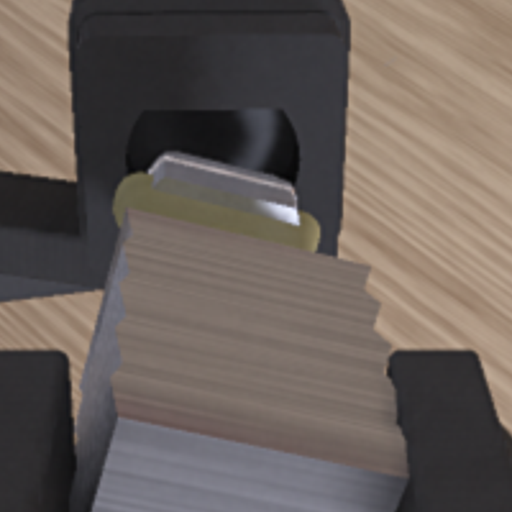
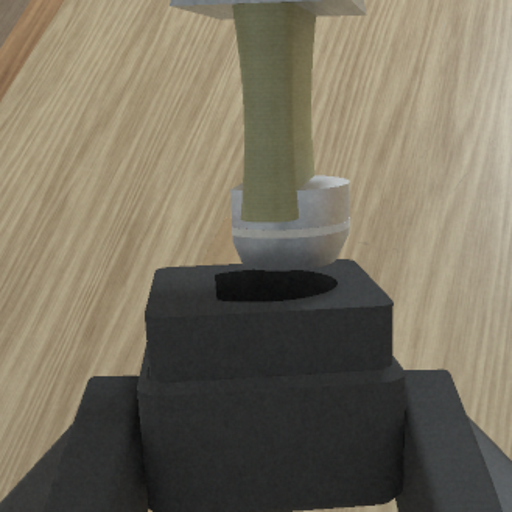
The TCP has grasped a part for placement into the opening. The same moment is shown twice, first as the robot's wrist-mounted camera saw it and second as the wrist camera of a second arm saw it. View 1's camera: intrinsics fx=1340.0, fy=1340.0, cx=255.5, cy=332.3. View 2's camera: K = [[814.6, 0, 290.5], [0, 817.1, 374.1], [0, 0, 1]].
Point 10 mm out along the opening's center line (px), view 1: [216, 200]
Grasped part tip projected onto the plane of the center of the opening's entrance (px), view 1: [215, 184]
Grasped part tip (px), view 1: [216, 195]
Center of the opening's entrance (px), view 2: [262, 284]
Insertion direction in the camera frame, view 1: [-0.06, -0.50, 0.86]
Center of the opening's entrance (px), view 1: [213, 161]
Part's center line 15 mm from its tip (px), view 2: [280, 131]

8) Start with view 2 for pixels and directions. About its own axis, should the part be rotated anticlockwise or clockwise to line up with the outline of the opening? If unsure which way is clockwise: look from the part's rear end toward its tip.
Anticlockwise
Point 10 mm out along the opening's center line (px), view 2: [259, 201]

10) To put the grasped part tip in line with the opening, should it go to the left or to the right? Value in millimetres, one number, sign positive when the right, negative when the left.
-2.6

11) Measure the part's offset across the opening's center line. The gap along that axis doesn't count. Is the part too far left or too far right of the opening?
right
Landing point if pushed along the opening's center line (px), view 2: [283, 282]
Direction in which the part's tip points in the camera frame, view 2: [0.02, 0.94, 0.34]

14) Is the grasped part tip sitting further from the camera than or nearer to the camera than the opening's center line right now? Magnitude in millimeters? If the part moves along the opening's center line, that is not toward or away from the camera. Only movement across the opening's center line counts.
0.4 mm further

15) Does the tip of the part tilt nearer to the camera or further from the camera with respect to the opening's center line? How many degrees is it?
1° further

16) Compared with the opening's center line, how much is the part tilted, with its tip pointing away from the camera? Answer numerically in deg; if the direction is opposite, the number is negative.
1
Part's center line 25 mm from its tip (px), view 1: [221, 312]
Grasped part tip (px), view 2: [283, 259]
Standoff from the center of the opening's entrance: 3.0 mm

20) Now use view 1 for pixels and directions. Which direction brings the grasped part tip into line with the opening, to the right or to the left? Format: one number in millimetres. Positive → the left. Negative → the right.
0.0

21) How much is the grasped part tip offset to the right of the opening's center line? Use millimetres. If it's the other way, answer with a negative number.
0.0
